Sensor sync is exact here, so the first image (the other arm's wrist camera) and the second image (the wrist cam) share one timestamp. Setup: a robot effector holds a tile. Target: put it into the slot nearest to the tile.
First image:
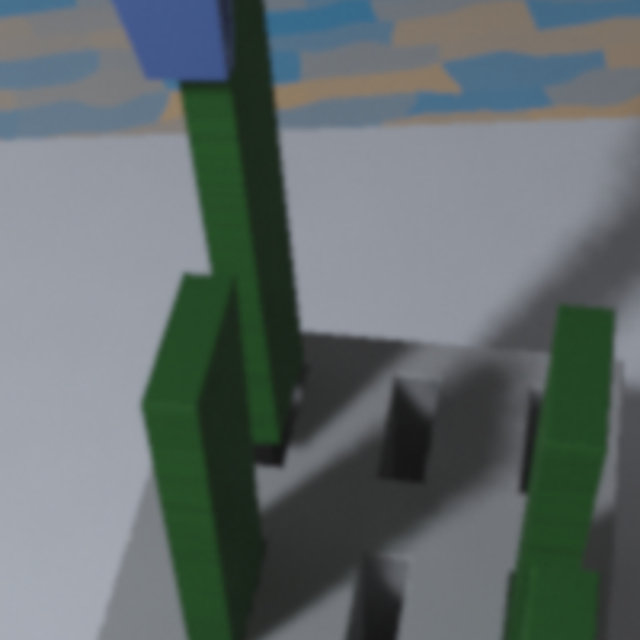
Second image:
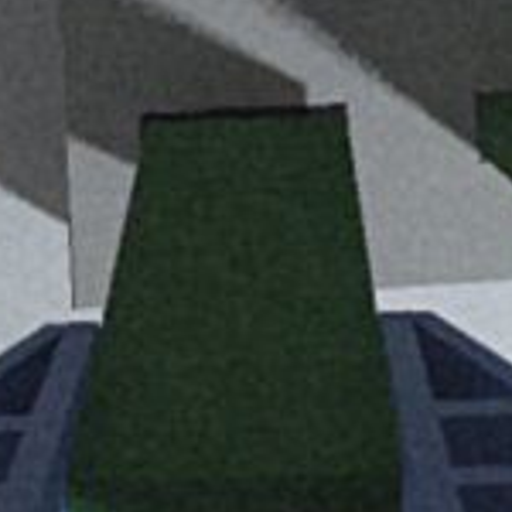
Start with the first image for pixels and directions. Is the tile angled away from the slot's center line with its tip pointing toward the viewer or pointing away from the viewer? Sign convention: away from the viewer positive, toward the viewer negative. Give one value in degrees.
-7
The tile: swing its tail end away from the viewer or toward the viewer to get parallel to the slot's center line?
Toward
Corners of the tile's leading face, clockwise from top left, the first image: [266, 356], [304, 357], [279, 444], [239, 442]
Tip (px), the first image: [272, 398]
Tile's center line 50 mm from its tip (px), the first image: [233, 116]
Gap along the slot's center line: 3 mm
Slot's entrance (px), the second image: [245, 141]
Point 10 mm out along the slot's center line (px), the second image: [254, 159]
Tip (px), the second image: [247, 147]
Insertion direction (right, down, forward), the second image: [-0.13, -0.12, 0.98]
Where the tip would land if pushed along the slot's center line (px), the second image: [245, 141]
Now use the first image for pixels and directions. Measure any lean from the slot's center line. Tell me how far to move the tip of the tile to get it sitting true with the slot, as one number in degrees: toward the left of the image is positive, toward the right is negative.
3°
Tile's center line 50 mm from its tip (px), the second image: [242, 307]
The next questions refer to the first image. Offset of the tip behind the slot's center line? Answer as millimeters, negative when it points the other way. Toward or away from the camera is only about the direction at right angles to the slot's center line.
0
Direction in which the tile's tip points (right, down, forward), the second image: [-0.02, -0.20, 0.98]
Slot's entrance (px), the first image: [274, 412]
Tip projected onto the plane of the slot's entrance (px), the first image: [273, 412]
